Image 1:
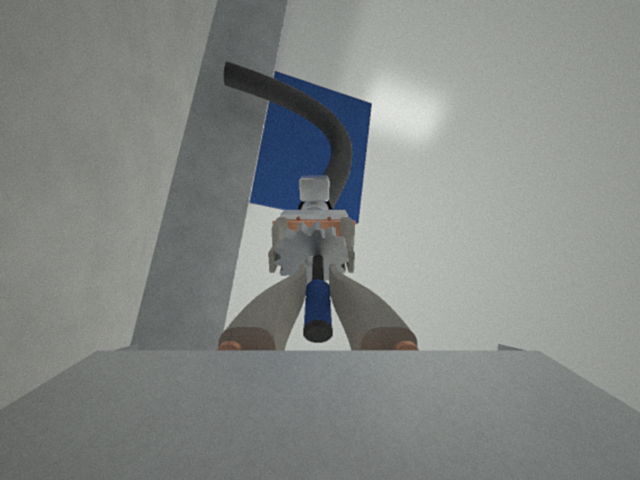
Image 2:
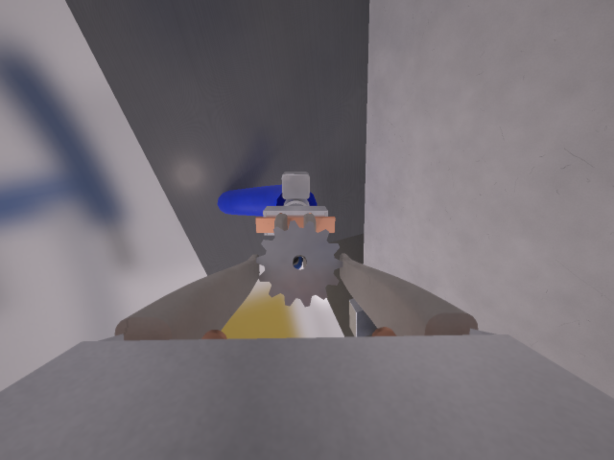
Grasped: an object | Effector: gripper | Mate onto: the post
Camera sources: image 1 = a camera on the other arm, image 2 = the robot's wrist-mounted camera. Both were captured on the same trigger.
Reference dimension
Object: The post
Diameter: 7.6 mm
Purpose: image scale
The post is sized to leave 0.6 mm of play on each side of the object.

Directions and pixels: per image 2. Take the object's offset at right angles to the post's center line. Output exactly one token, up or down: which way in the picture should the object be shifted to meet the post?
up
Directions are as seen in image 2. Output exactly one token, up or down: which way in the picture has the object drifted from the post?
down
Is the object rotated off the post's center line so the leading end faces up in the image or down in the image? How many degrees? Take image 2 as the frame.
0.0°
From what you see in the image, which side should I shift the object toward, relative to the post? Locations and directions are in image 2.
The left
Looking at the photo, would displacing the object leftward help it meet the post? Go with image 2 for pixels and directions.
Yes
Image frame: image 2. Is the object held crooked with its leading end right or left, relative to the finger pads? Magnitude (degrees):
0.0°
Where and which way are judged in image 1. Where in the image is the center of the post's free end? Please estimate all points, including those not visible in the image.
[317, 258]
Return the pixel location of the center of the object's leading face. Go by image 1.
[311, 261]
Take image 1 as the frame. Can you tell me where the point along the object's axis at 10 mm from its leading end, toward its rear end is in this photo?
[311, 252]
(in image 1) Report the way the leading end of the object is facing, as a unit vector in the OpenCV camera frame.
[0.00, 0.57, -0.82]
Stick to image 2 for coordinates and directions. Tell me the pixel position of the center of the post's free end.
[292, 257]
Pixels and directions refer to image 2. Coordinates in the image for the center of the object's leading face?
[299, 263]
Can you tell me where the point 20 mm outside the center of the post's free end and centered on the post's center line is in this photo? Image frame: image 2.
[291, 255]
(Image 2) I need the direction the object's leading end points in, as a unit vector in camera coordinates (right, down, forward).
[-0.02, 0.18, 0.98]
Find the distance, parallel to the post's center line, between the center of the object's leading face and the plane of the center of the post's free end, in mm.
2 mm
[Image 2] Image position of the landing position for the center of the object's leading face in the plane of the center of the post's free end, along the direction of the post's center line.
[299, 263]
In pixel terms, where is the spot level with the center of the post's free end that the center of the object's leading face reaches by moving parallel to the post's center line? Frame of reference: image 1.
[311, 262]
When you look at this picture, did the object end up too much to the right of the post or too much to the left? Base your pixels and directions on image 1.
left
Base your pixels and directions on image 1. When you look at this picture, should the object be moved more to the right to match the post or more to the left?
right
